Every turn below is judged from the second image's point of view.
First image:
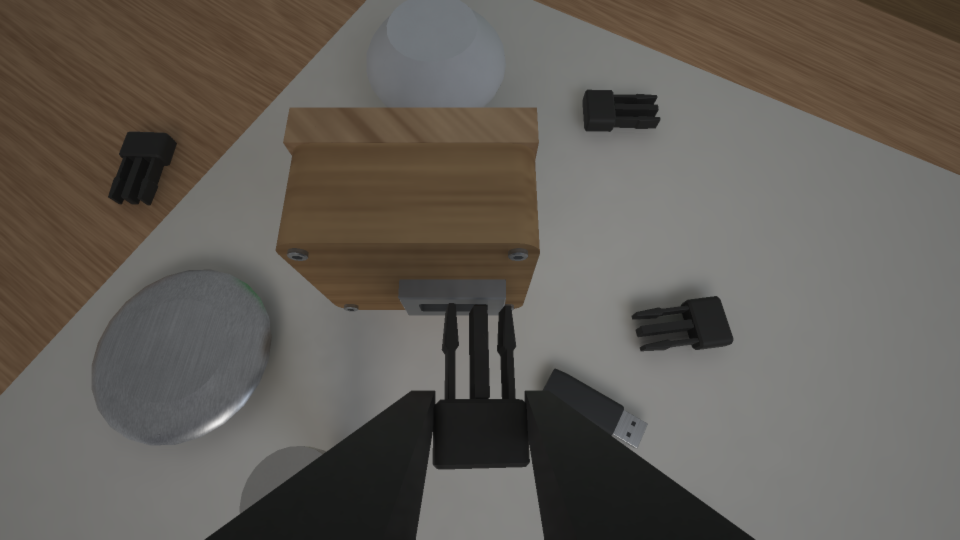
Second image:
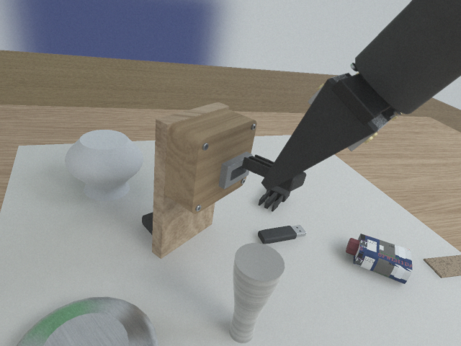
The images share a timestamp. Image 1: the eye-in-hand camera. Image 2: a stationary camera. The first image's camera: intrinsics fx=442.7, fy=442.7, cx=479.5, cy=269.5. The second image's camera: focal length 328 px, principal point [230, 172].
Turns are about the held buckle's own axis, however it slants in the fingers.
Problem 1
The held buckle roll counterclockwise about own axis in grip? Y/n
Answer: no

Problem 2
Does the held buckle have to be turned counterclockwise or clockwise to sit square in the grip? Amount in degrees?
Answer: counterclockwise, 11°
